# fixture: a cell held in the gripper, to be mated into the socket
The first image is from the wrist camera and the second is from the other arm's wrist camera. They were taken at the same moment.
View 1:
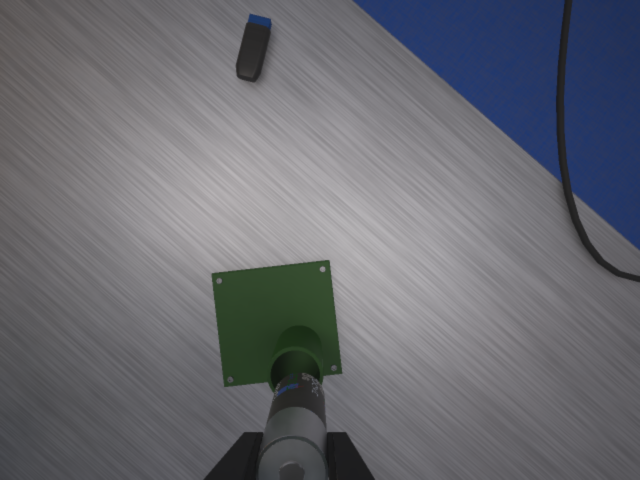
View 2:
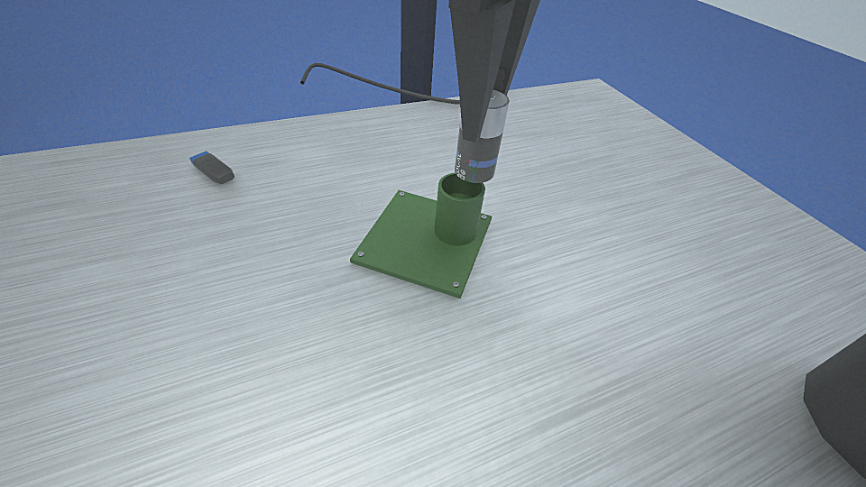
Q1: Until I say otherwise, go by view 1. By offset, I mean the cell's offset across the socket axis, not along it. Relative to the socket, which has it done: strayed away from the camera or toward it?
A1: away
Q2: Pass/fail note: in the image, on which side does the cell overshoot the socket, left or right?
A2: Right
